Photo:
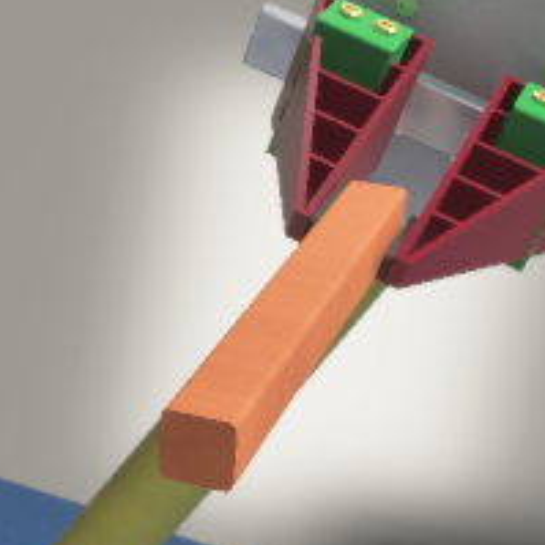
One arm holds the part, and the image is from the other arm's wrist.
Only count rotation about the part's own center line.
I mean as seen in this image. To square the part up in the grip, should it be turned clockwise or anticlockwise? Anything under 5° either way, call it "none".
clockwise
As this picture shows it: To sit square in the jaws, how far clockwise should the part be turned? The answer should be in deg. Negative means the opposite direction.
+17
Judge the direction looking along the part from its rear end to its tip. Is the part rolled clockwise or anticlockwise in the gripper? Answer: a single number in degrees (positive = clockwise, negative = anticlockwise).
+17
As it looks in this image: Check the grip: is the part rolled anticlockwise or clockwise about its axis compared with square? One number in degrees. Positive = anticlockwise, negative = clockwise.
+17
